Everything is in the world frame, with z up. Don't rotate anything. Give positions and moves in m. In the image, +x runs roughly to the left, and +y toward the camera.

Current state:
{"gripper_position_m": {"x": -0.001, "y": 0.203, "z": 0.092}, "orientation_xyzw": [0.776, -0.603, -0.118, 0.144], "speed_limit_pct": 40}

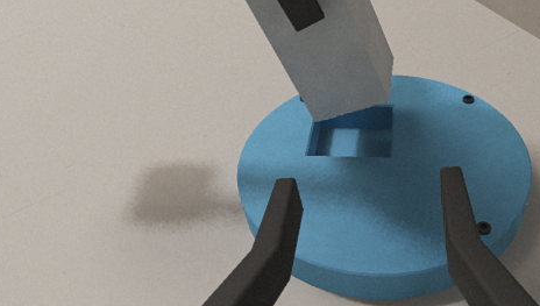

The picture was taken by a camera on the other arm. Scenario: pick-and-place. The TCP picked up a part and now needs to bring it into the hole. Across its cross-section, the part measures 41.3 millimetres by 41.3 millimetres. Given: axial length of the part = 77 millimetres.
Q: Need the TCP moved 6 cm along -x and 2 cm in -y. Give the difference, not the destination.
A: {"x": -0.060, "y": -0.020, "z": 0.000}
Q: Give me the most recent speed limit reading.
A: 40%
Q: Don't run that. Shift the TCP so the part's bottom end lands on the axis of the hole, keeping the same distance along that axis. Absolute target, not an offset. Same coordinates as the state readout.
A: {"x": 0.002, "y": 0.209, "z": 0.092}
